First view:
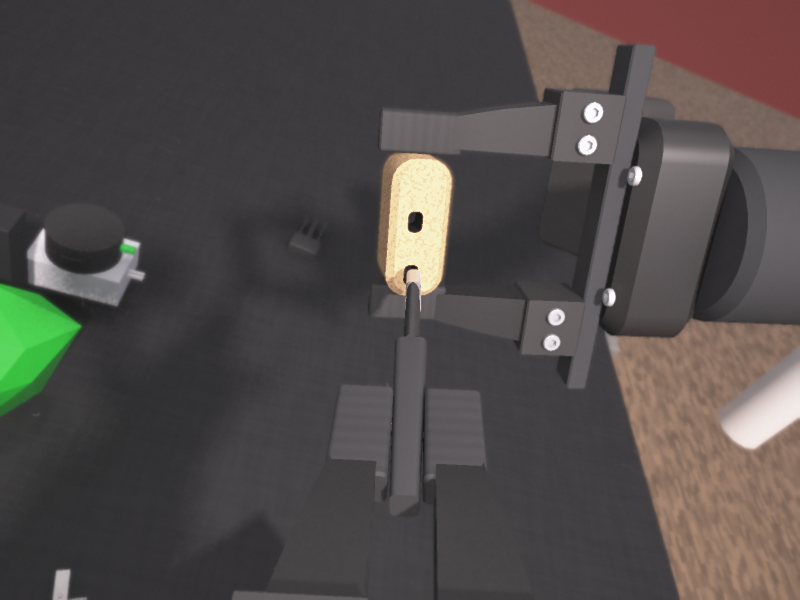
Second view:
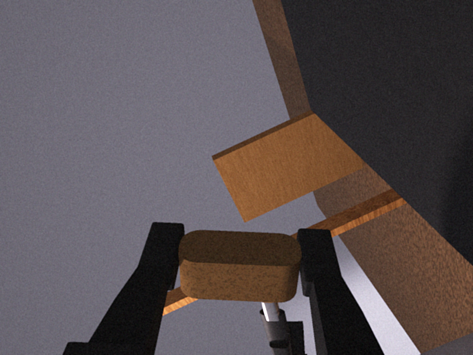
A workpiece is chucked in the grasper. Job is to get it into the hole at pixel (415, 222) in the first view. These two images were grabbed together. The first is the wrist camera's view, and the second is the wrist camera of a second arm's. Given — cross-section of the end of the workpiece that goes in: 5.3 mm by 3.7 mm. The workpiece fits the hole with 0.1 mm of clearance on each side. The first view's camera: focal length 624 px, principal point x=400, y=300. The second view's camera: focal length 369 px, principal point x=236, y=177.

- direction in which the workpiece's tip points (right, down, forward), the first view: [0.04, -0.56, 0.83]
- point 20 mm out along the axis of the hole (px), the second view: x=229, y=325
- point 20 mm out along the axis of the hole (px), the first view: x=433, y=245
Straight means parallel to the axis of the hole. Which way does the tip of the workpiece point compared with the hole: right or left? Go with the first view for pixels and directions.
Right
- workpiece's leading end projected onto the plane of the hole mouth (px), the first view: x=408, y=269
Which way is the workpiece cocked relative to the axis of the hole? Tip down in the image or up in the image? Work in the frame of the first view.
up
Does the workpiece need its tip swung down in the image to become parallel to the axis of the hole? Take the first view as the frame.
yes
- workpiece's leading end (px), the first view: x=414, y=278
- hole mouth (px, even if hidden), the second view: x=230, y=283
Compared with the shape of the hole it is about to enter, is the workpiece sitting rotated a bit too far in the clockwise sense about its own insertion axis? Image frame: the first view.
No
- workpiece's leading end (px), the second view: x=268, y=297
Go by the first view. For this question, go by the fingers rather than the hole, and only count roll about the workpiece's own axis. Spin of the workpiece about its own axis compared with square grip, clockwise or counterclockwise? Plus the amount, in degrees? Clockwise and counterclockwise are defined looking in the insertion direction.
counterclockwise, 3°
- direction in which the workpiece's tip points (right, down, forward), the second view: [-0.20, -0.75, -0.63]
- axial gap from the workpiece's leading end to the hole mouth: 7 mm
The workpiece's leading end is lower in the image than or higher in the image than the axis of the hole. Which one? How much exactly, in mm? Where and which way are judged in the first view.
lower, 13 mm
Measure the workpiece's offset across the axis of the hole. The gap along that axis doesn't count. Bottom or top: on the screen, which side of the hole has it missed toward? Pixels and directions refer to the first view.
bottom
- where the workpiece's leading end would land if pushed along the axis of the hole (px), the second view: x=269, y=283
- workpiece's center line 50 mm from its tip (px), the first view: x=408, y=420
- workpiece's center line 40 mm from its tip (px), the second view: x=282, y=352
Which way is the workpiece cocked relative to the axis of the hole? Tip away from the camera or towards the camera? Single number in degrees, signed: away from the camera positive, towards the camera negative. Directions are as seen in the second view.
-13
